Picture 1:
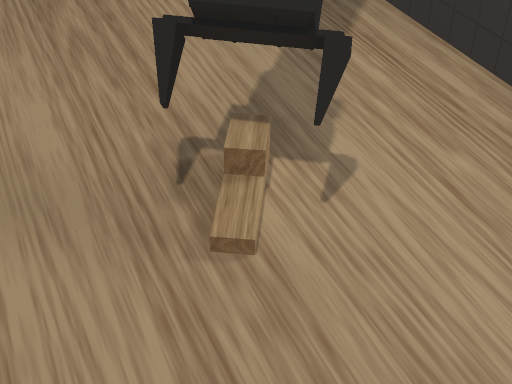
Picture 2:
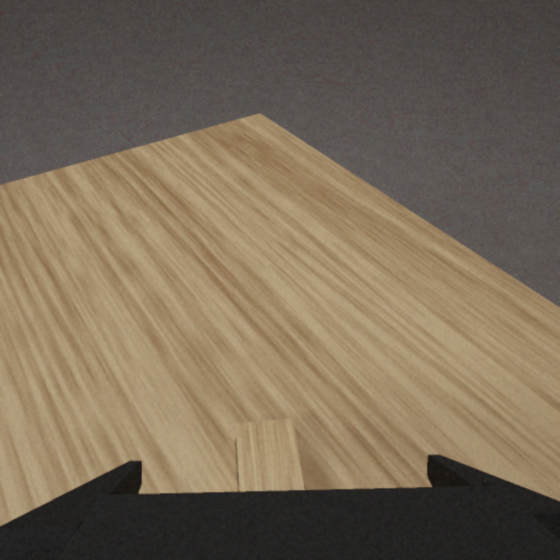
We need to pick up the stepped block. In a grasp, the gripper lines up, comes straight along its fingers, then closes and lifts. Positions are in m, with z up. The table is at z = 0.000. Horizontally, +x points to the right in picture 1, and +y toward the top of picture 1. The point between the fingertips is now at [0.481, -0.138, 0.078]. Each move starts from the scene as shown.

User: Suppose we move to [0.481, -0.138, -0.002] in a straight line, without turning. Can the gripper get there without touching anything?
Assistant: No

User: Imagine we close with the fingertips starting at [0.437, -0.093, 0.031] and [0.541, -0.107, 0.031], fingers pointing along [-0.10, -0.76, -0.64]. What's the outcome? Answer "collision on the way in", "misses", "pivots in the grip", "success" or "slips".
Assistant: success

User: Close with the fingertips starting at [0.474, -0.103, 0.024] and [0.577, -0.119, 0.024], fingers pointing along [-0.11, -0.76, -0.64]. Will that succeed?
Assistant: No

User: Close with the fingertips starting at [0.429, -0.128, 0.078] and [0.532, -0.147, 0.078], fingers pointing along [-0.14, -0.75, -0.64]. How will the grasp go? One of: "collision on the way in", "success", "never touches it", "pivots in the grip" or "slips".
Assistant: never touches it

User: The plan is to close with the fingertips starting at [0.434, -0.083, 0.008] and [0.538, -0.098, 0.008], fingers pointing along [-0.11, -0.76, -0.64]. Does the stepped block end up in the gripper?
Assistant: Yes.

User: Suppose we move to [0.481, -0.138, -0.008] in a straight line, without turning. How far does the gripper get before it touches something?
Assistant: About 0.062 m
